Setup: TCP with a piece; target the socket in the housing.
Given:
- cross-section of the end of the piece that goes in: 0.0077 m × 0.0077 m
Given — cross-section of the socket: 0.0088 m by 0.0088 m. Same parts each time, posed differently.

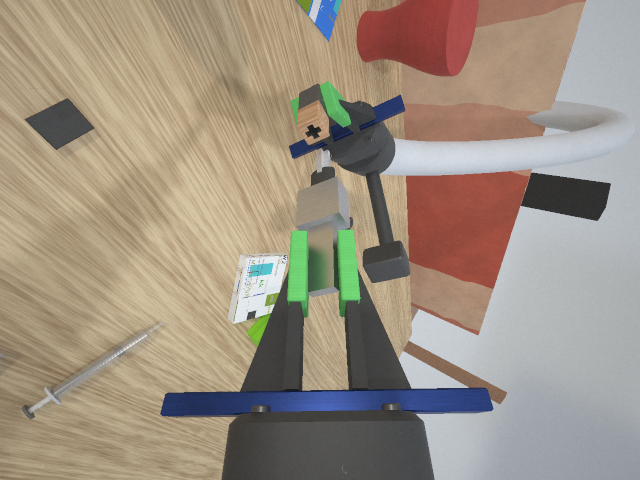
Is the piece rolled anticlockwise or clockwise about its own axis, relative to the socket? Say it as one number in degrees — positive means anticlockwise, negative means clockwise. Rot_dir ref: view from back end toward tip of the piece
1
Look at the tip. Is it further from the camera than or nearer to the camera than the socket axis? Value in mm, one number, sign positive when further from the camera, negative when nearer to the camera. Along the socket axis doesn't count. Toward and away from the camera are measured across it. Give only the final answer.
5.1
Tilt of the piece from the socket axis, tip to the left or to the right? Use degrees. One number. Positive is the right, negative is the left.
1
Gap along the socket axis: 12.0 mm

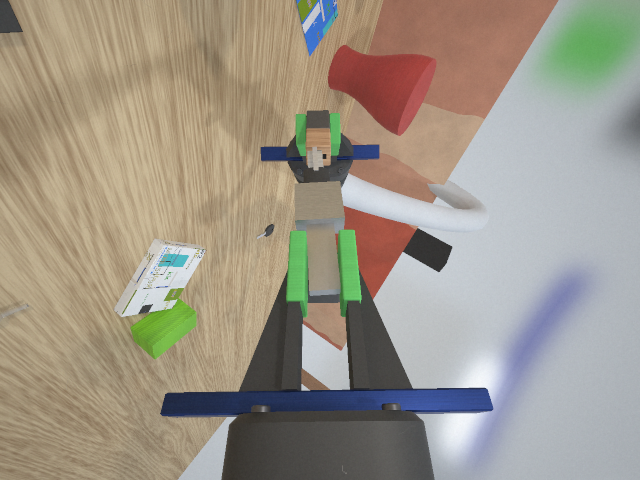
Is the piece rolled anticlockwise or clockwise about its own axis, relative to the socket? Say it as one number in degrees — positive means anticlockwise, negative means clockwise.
1
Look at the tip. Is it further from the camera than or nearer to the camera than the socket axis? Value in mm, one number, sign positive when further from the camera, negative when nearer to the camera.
-4.6
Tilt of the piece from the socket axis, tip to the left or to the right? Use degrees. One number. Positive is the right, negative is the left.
-3
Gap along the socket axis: 2.4 mm

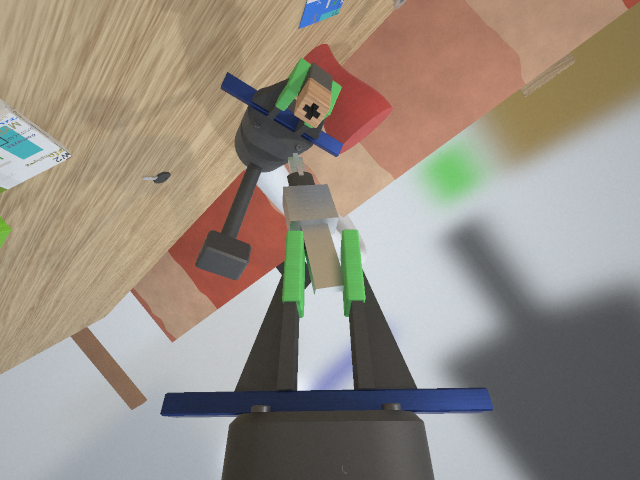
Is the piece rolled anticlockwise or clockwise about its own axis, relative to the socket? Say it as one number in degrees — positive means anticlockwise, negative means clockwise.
26
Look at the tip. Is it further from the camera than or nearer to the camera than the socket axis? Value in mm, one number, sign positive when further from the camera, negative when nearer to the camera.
23.9
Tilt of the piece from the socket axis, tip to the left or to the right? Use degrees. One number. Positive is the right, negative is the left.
-16
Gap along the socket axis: 7.9 mm

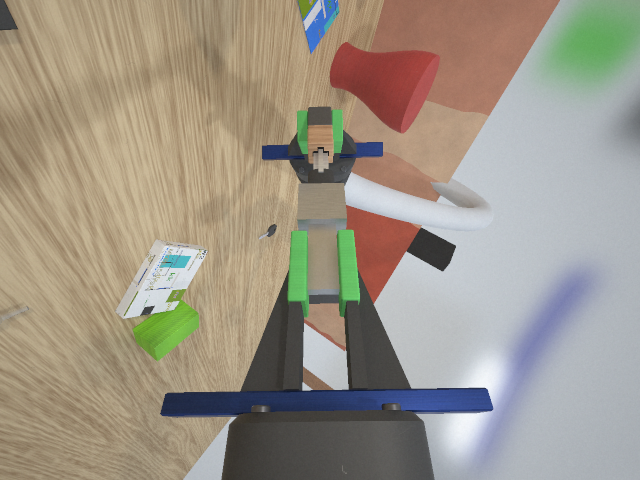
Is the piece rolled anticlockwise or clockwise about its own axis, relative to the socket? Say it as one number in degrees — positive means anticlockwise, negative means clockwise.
0
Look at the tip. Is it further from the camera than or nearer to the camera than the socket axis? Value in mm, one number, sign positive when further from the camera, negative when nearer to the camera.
0.5
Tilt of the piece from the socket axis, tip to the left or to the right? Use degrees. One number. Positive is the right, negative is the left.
0
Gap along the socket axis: 0.2 mm

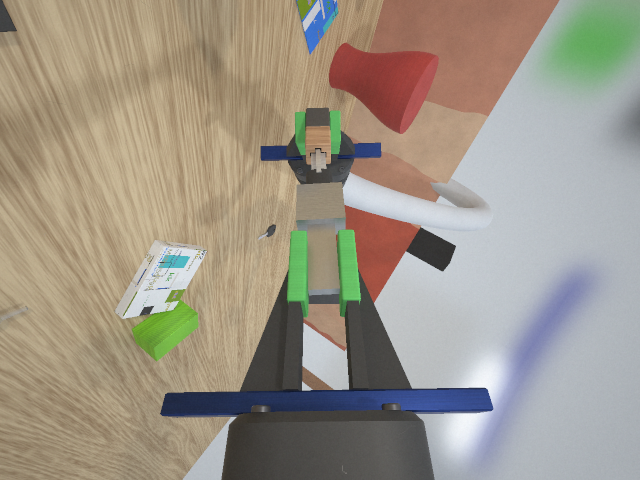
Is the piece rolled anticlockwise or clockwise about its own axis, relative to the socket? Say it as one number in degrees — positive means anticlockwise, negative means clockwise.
2
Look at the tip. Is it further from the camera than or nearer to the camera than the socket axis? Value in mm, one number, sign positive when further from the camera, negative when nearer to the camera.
-0.2
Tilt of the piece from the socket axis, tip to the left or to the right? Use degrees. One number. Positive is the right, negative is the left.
-1
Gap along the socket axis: 0.2 mm

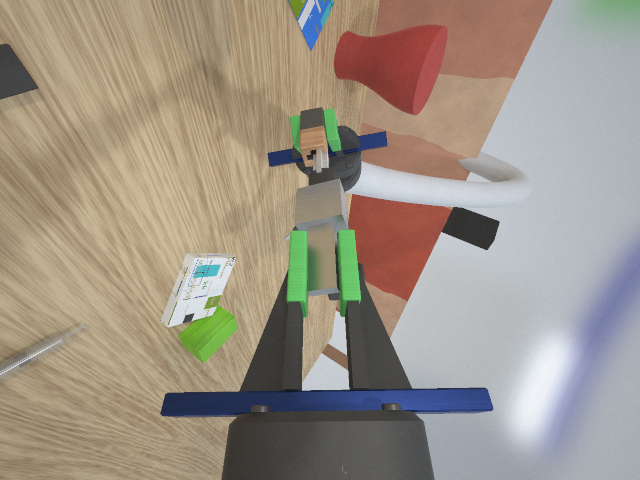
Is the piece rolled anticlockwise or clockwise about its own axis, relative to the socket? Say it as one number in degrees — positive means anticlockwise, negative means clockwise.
7
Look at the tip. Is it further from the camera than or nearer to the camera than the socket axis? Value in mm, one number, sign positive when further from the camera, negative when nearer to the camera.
-1.8
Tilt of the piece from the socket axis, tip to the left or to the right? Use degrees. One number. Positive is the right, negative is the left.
1
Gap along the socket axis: 0.9 mm
